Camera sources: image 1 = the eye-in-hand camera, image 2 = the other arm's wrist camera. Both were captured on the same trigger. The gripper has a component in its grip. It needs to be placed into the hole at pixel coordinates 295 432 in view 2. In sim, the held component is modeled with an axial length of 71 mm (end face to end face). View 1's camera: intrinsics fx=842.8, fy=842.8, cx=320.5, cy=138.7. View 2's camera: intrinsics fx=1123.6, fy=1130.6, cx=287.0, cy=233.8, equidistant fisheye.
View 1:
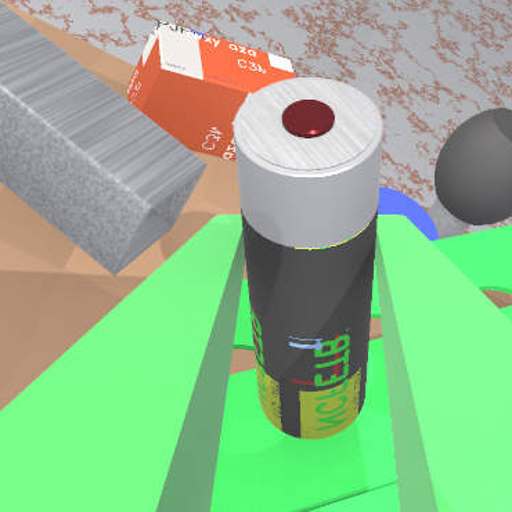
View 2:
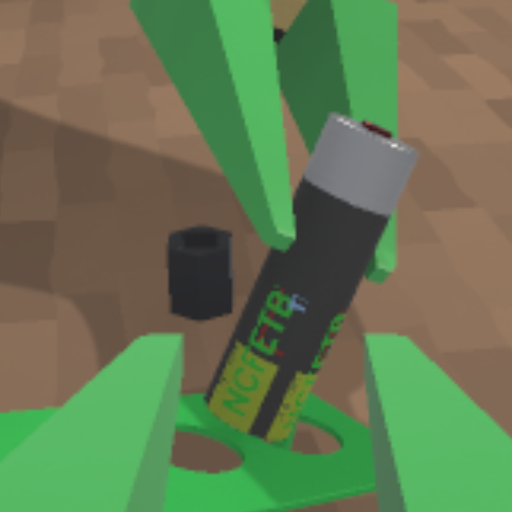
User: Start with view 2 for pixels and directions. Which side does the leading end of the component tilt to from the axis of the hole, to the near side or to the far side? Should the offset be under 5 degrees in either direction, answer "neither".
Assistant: neither
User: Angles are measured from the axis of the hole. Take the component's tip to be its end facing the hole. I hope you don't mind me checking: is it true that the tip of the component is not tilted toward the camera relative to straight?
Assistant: No
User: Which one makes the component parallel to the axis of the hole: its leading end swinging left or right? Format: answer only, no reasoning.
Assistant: Right
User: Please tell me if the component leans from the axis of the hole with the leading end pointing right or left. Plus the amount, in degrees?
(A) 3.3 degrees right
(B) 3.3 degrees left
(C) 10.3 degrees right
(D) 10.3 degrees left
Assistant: D
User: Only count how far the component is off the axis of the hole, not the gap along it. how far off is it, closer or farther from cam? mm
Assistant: closer, 7 mm
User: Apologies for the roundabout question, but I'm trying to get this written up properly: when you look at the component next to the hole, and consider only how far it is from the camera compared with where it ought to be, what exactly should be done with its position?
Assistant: Move it farther from the camera
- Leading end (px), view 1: (311, 390)
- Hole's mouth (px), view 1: (240, 396)
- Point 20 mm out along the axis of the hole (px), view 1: (253, 342)
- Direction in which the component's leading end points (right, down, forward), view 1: [0.00, 0.74, 0.68]
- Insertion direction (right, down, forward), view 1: [-0.18, 0.70, 0.69]
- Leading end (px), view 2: (246, 417)
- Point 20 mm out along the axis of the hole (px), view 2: (315, 352)
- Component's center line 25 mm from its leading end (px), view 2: (290, 319)
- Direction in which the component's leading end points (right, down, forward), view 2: [-0.40, 0.90, 0.18]
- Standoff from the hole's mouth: 3 mm
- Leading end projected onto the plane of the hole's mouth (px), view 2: (242, 430)
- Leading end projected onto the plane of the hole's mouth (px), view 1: (309, 398)
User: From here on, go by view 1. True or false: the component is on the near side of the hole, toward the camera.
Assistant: False
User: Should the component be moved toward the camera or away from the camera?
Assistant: toward the camera
